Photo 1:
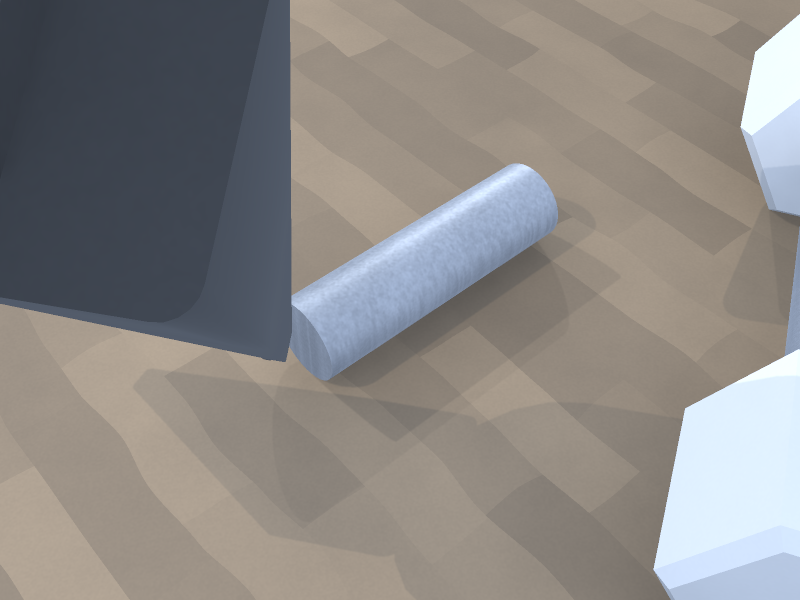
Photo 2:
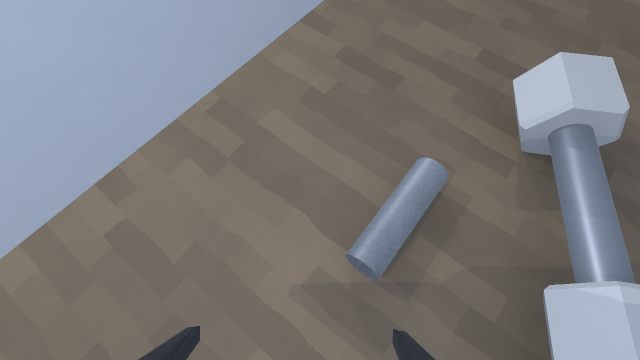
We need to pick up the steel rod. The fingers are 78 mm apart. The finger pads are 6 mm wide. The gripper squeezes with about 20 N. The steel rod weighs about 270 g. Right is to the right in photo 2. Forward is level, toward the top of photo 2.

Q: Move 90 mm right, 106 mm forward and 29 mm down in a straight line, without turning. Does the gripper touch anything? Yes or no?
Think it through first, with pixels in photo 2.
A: Path of the gripper's tip: (296, 334) to (447, 152)
Height above the table: 57 mm to 27 mm
Nothing is in the way.
Answer: No
